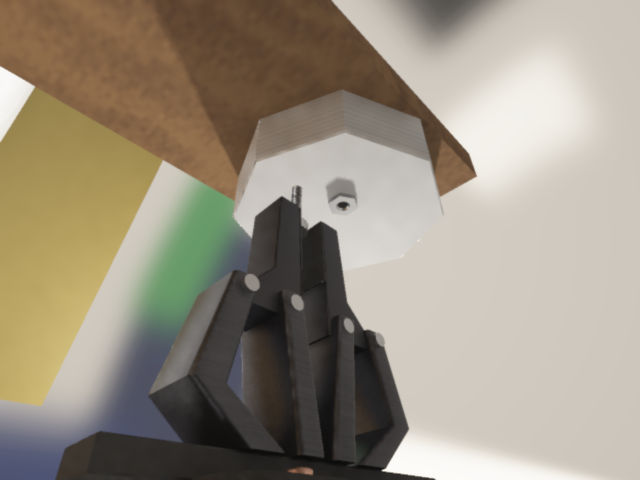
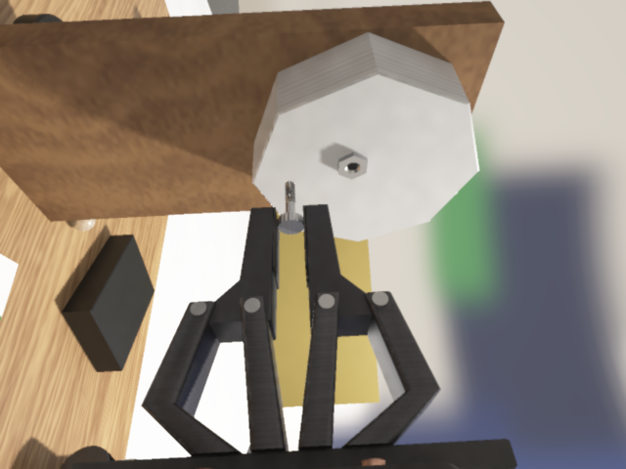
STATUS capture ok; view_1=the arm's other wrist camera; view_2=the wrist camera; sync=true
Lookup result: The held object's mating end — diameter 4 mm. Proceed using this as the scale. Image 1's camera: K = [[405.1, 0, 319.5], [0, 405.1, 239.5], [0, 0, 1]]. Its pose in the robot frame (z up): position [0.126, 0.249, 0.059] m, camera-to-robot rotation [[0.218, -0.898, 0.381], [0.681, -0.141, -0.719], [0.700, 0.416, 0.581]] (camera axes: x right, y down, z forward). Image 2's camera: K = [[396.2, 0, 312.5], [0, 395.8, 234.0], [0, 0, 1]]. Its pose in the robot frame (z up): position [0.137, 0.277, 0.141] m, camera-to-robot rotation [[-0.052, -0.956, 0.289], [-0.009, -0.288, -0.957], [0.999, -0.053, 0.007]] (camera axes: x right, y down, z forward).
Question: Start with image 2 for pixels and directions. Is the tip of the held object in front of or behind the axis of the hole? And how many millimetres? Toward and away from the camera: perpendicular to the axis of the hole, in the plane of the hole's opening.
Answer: 0.1 mm behind

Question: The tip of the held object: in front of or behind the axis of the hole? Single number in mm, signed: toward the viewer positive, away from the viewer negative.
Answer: -0.1
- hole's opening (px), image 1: x=343, y=206
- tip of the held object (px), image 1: x=297, y=188
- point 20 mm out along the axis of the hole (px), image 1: x=345, y=244
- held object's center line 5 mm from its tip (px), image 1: x=296, y=198
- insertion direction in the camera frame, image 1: [-0.02, -0.80, 0.60]
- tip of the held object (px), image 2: x=290, y=184
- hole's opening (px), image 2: x=352, y=168
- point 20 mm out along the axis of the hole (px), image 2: x=358, y=206
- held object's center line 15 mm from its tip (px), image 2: x=290, y=215
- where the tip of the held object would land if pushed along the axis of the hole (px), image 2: x=289, y=173
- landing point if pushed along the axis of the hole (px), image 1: x=297, y=178
